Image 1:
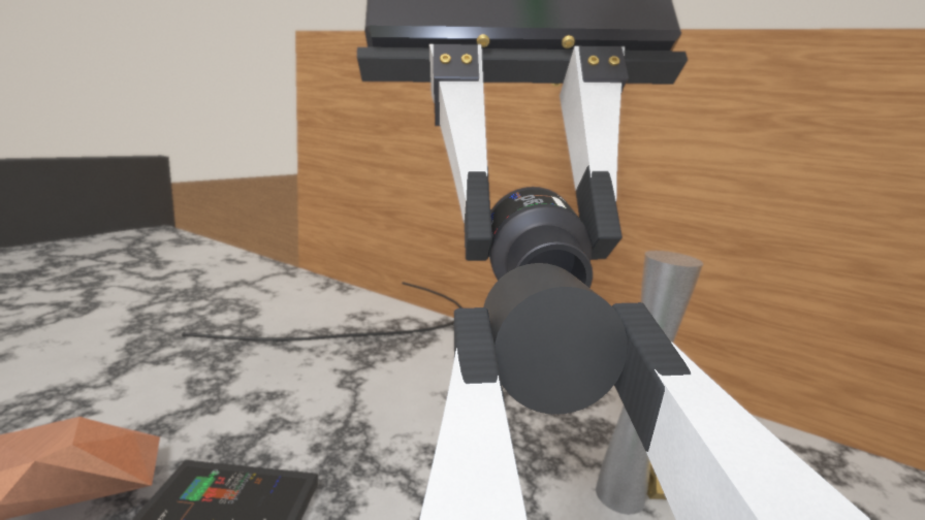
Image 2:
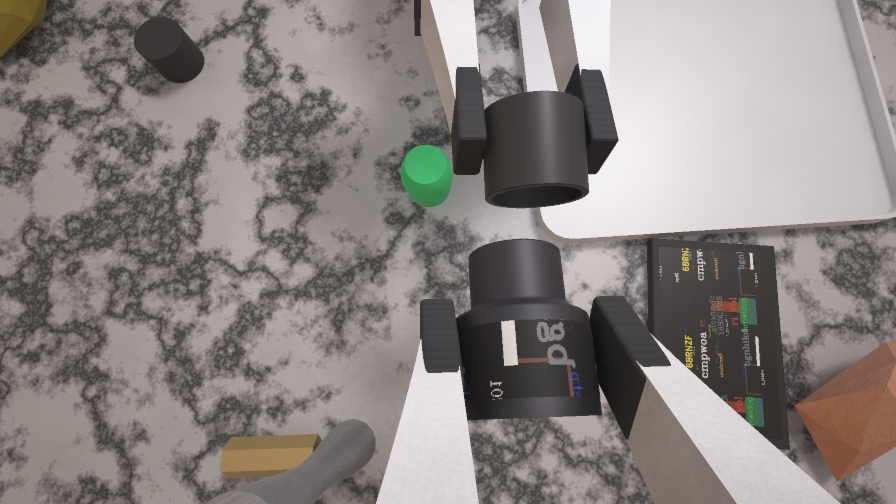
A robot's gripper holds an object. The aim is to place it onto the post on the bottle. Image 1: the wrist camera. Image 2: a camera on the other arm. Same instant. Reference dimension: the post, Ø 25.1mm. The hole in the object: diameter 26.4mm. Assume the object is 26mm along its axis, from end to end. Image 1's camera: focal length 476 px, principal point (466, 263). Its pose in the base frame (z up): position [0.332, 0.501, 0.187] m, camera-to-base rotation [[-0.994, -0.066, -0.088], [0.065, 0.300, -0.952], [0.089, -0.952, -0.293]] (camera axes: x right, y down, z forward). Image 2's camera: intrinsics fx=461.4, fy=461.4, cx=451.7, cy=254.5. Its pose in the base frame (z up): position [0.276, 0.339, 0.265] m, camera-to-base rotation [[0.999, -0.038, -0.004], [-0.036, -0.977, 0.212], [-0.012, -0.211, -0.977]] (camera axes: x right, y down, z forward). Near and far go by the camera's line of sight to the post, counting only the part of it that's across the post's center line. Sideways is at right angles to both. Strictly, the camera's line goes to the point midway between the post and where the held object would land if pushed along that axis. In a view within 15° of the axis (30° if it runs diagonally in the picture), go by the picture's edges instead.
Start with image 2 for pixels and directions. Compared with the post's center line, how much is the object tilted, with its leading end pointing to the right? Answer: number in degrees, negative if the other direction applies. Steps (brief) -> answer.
Leading end at (536, 197)
20 mm back along its center line: (532, 131)
If it were straight, that would be at (529, 139)
The difference has a component of 2.8 px to the right
At about 3.36 px/mm, that's 2.8 / 3.36 = 0.8 mm
Its tail end leans asin(0.8 / 20) = 2° that way, so its leading end points to the left
So: -2
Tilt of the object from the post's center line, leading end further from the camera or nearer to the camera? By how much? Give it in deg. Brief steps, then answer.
Leading end at (536, 197)
20 mm back along its center line: (532, 131)
If it were straight, that would be at (529, 139)
The difference has a component of 8.6 px nearer to the camera
At about 1.87 px/mm, that's 8.6 / 1.87 = 4.6 mm
Its tail end leans asin(4.6 / 20) = 13° that way, so its leading end points further from the camera
So: 13 degrees further
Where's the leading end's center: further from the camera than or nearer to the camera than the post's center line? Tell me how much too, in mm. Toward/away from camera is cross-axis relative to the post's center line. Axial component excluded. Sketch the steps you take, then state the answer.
Image 2: leading end at (536, 197), post at (513, 254)
Image 1: leading end at (536, 316), post at (553, 280)
Let g be the gap along the axis, d the offset away from image 2's camera, and s the offset to the right in image 2
s ≈ 7.9 mm
In image 2 it looks 16.2 mm out along the axis: 0.94 g - 0.33 d + 0.01 s = 16.2
In image 1 it looks 7.1 mm out along the axis: 0.5 g + 0.65 d - 0.58 s = 7.1
Solving: g = 18.5 mm, d = 3.8 mm
So: 3.8 mm further
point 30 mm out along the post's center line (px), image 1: (579, 334)
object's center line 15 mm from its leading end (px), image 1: (549, 335)
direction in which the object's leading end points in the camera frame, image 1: [-0.07, -0.20, 0.98]
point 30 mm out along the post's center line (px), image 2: (505, 160)
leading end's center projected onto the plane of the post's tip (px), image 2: (542, 256)
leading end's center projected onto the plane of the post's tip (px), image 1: (525, 285)
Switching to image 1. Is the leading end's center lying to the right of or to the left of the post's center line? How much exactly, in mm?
8.5 mm left
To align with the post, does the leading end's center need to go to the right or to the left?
right
